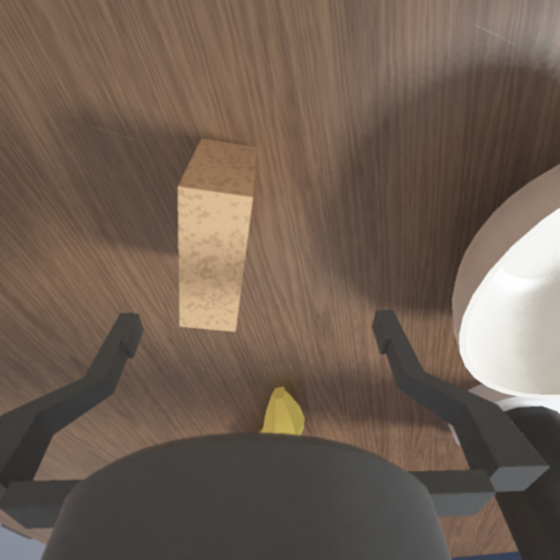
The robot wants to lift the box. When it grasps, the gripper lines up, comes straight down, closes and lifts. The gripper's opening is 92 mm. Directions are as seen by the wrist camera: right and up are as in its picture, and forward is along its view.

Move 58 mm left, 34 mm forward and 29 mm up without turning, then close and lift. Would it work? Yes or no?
No

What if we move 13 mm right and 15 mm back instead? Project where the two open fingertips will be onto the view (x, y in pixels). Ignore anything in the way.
(161, 326) and (420, 323)

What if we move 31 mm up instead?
(141, 241) and (373, 240)
